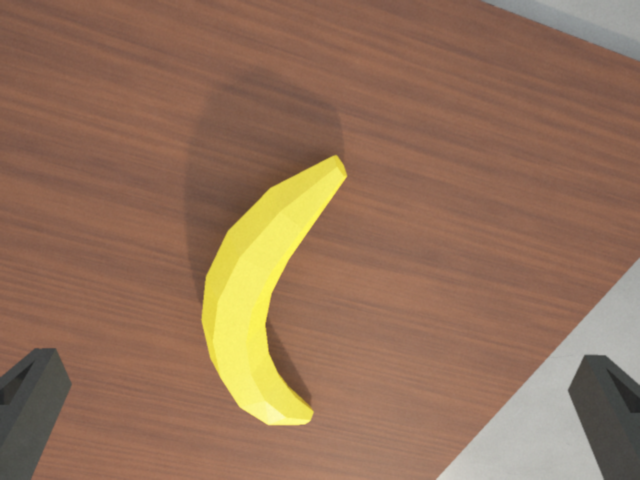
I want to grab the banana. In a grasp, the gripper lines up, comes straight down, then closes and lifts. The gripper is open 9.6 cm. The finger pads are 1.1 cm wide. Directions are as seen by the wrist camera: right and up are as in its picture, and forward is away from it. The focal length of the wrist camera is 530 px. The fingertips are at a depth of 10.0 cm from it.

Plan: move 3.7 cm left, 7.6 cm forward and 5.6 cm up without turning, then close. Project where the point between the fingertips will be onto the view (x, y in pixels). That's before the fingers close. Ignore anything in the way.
(206, 144)

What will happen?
The fingers miss it, and close on air.
